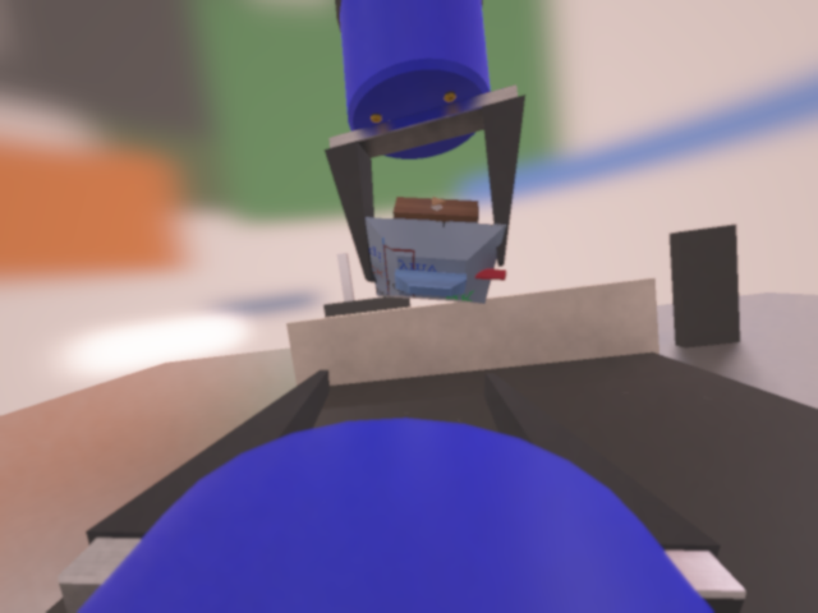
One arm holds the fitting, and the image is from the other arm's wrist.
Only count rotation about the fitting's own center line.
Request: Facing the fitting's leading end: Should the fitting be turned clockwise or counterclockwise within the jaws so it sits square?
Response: counterclockwise
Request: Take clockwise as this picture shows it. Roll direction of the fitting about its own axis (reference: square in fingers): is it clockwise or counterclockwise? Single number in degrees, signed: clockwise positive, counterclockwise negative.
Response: 15
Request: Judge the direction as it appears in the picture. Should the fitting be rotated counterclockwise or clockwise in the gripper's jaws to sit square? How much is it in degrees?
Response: 15° counterclockwise
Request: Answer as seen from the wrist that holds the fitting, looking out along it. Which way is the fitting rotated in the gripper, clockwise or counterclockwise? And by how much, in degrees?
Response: 15° counterclockwise
